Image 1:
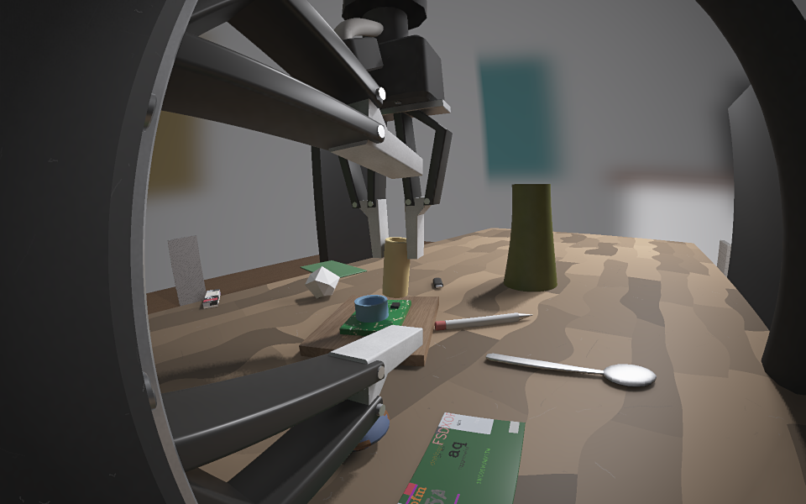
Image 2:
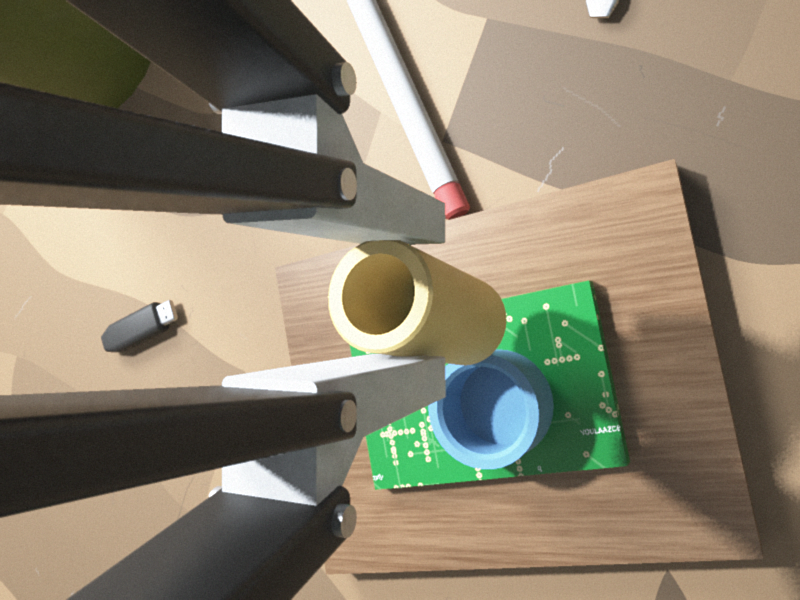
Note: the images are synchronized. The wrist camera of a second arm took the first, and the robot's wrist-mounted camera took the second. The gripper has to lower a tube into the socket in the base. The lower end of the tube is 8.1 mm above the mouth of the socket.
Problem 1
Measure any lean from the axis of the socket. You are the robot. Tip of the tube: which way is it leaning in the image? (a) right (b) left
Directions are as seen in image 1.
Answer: b
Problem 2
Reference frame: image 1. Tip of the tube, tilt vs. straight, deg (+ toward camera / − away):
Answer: -4°
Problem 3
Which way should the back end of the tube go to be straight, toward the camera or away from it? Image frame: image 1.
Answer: Away from the camera, by 4°.
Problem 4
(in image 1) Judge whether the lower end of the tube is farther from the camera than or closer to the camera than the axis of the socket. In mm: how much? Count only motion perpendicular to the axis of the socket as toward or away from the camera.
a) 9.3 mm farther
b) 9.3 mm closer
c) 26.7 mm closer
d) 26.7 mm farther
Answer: b
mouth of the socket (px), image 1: (370, 300)
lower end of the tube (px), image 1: (394, 293)
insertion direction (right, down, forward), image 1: [0.06, 0.98, 0.19]
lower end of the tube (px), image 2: (463, 321)
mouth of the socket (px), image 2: (481, 411)
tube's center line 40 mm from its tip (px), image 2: (395, 299)
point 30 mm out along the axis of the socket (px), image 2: (437, 430)
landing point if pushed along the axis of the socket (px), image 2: (474, 320)
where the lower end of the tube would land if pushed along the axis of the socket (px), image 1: (395, 301)
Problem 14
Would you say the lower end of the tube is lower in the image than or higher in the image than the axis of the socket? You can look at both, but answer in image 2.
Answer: higher
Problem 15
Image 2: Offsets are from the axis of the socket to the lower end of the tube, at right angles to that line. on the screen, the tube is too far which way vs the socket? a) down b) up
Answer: b
